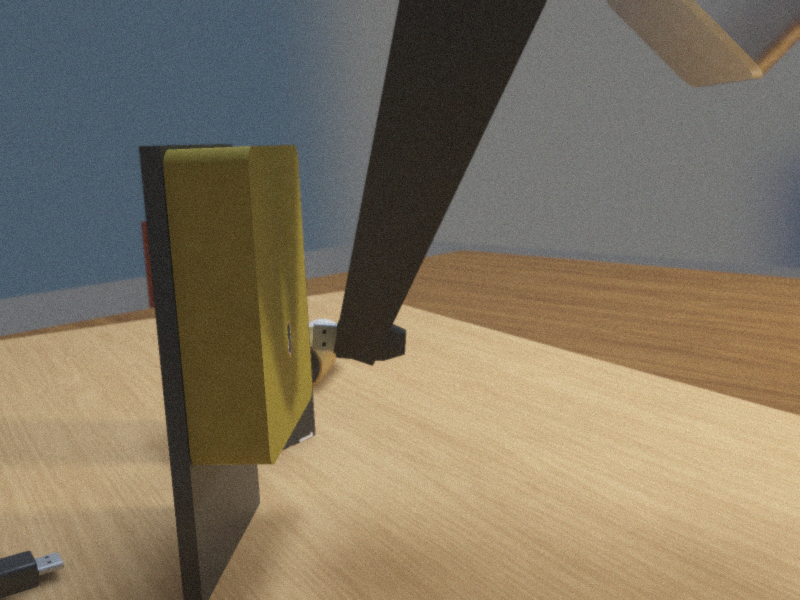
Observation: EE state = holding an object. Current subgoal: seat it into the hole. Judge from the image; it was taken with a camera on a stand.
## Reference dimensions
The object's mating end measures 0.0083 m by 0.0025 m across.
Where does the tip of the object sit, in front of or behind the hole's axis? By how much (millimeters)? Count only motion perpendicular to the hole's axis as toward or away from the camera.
behind, 1.0 mm
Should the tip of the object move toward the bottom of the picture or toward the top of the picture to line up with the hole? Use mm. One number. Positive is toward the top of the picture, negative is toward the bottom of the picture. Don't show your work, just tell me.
-0.5
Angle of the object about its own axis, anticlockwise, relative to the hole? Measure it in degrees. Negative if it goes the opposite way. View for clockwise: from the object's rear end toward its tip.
1
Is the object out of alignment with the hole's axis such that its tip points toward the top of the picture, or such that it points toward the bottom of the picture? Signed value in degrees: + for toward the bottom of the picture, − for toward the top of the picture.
-5
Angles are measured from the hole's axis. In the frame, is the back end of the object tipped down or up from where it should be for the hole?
down
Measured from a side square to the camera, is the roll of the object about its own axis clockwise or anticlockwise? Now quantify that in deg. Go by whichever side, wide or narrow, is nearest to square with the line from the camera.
anticlockwise, 15°
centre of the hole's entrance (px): (289, 338)
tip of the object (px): (313, 336)
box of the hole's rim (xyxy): [287, 322, 291, 353]
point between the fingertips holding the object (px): (355, 351)
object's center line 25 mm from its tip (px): (400, 341)
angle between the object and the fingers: 75°
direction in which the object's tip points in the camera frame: [-1.00, -0.06, 0.02]
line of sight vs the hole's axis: 78°
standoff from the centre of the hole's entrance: 6.8 mm
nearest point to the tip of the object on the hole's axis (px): (312, 337)
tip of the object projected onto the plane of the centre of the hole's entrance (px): (289, 336)
